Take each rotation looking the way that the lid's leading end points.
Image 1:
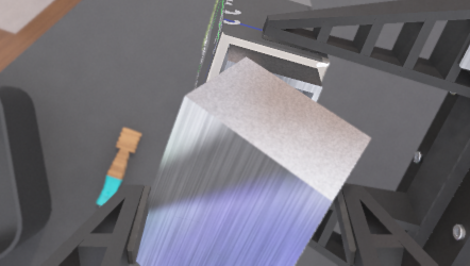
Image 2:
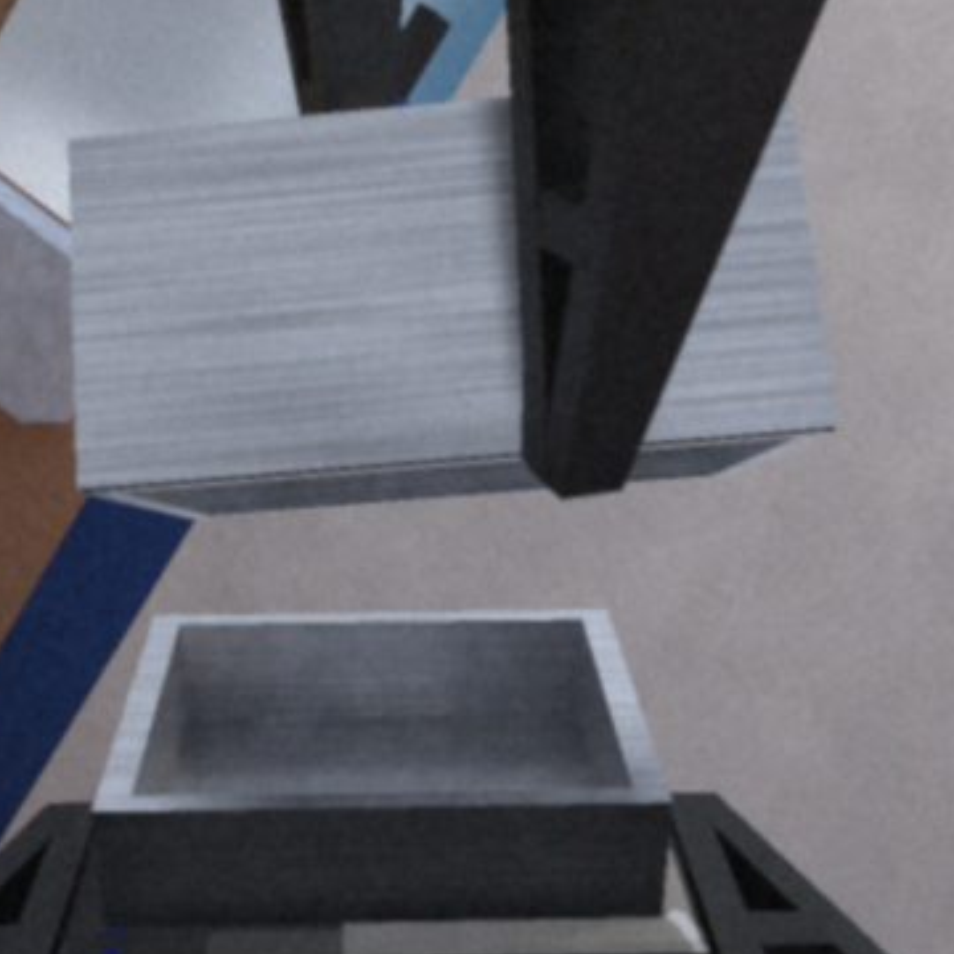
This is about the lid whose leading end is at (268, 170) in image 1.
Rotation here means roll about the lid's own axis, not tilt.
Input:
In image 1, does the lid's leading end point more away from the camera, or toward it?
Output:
Away
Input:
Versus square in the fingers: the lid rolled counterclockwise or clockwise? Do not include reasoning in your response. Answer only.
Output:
Clockwise
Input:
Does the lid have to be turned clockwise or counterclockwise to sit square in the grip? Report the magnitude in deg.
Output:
Counterclockwise, 21°
